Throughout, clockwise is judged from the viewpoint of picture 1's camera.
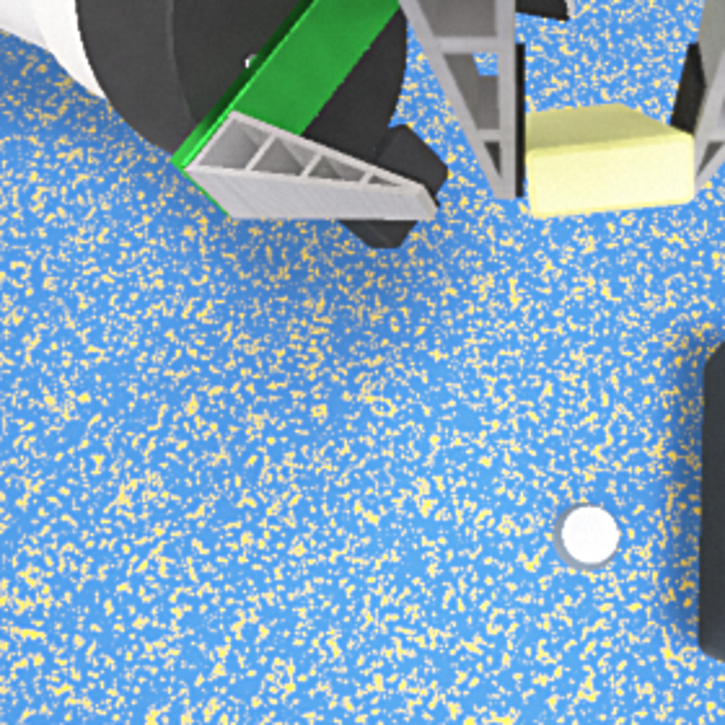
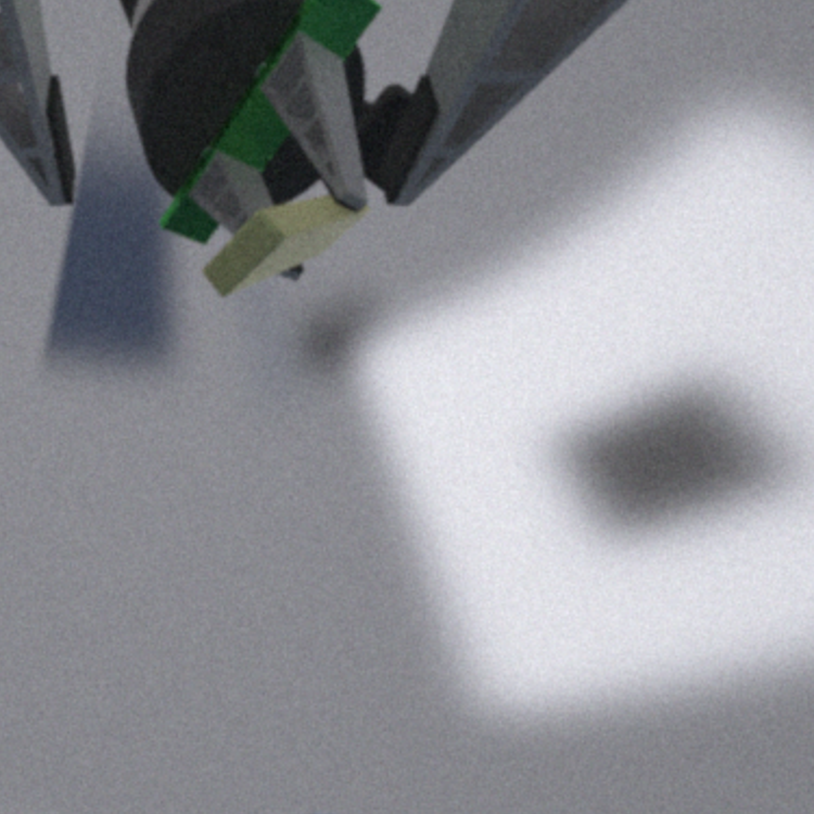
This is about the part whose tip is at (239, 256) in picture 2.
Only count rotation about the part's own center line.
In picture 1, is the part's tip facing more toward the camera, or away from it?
Away

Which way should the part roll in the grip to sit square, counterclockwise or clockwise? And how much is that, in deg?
Clockwise, 6°
